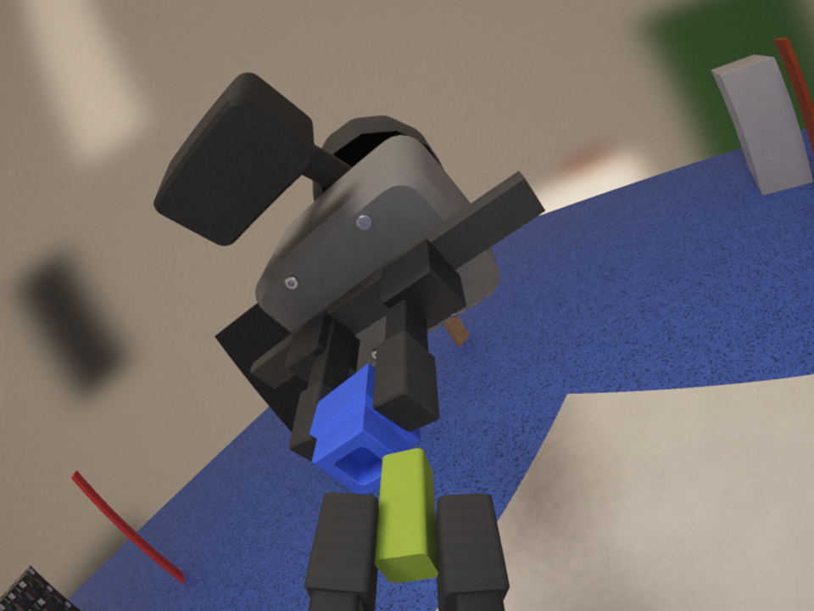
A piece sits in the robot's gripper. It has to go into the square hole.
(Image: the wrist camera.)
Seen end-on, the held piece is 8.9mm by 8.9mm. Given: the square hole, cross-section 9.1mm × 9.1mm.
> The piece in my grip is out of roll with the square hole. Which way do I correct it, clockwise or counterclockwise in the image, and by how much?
Counterclockwise, by 23°.

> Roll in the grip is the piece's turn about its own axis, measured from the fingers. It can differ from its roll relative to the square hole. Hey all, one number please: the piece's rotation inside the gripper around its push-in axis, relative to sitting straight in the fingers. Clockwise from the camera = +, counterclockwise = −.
-18°

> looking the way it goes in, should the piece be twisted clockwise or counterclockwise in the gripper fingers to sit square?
clockwise

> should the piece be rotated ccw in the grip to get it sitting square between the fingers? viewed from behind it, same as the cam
no

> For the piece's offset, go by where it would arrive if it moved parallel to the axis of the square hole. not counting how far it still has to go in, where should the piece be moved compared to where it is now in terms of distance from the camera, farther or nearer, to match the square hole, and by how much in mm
farther, 3 mm

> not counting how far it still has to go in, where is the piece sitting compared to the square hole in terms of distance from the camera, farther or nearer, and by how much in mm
nearer, 3 mm

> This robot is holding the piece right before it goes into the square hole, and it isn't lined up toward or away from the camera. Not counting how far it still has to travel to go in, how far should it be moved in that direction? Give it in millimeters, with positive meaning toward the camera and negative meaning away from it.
-3 mm

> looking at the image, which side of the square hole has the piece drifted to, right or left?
right

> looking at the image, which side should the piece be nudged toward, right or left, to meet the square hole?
left

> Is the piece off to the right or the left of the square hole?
It's off to the right.

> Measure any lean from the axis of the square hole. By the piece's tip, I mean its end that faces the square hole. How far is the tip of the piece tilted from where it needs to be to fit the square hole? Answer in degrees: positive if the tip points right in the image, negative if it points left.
+2°

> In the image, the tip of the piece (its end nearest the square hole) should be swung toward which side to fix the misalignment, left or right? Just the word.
left
